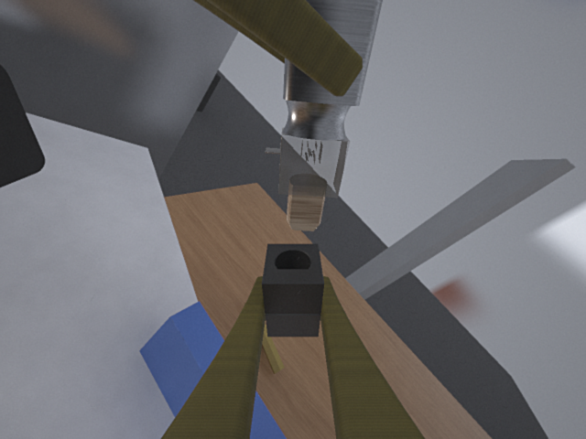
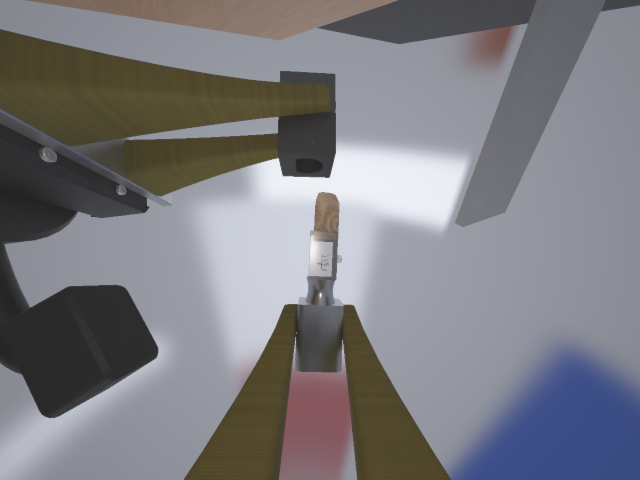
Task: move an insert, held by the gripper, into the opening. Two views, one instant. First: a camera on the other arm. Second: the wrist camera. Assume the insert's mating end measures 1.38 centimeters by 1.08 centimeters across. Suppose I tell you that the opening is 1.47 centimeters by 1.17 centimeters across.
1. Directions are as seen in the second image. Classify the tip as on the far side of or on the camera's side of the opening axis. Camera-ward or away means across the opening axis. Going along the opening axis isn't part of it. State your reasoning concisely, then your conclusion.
The second image: tip at (324, 195), opening at (306, 166)
The first image: tip at (302, 226), opening at (293, 260)
Let g be the gap along the axis, d the offset away from the second image's camera, and s the offset to the right in the second image
s ≈ 8.3 mm
In the second image it looks 12.1 mm out along the axis: 0.9 g + 0.43 d - 0.02 s = 12.1
In the first image it looks 4.0 mm across the axis (right is positive): 1.0 d - 0.04 s = 4.0
Solving: g = 11.6 mm, d = 4.3 mm
=> Far side
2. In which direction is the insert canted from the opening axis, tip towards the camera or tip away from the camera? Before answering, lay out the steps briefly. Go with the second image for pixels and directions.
If it were straight, the insert would be seen about 71° from end-on
It's seen about 75° from end-on
Its back end leans 75 - 71 = 4° away from the camera, so its tip points towards the camera
=> Towards
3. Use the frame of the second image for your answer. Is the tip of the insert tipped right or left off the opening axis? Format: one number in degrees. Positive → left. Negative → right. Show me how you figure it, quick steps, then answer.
Tip at (324, 195)
50 mm back along its center line: (319, 307)
If it were straight, that would be at (323, 309)
The difference has a component of 4.0 px left
At about 2.34 px/mm, that's 4.0 / 2.34 = 1.7 mm
Its back end leans asin(1.7 / 50) = 2° that way, so its tip points right
=> -2
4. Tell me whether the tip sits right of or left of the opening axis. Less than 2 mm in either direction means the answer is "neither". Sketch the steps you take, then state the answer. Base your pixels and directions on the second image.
Tip at (324, 195), opening at (306, 166)
Gap along the axis ≈ 11.5 mm
Pushed straight in, it lands at (324, 171)
Its miss has a component of 18.3 px right
Scale that way ≈ 2.22 px/mm
Offset = 18.3 / 2.22 = 8.2 mm
=> Right
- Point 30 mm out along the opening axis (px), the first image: (293, 195)
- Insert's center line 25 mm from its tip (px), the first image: (309, 169)
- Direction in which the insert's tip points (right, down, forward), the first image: [-0.08, 0.82, 0.57]
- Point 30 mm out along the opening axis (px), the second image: (305, 233)
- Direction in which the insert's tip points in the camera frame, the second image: [0.04, -1.00, 0.08]
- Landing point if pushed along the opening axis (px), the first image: (302, 247)
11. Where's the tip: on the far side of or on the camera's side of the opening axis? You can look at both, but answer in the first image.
Far side
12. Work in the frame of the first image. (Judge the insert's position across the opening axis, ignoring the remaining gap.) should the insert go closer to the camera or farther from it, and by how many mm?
closer to the camera, 8.5 mm
